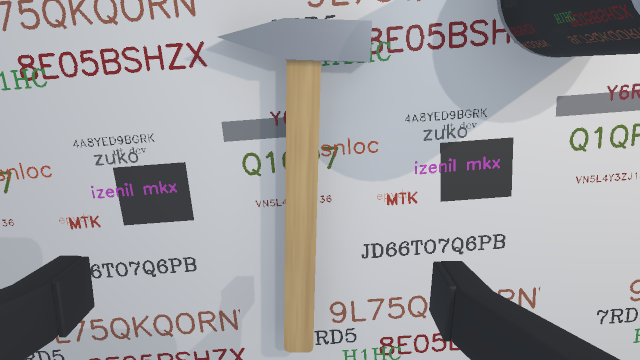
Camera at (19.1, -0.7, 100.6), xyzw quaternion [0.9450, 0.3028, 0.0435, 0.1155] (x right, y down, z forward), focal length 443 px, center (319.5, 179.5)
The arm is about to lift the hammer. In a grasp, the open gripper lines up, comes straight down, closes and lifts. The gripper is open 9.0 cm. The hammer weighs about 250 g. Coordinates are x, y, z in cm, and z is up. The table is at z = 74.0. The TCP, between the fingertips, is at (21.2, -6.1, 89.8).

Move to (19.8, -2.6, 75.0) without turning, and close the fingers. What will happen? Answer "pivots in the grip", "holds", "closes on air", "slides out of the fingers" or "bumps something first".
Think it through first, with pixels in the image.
Open fingertips: (226, 101) and (383, 104)
Their height above the table: 1.0 cm
Way in: clear.
The fingers overlap it by 0.6 cm from their tips.
Width at the pads: 1.8 cm
Once gripped, the pads press on it head-on.
Weight: about 250 g
Center of mass: (308, 65), 2.1 cm horizontally from the middle of where it's gripped
The pads can hold that.
Answer: holds

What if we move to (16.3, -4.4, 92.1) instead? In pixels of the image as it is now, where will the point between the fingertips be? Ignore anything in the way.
(88, 143)

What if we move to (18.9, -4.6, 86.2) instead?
(242, 163)
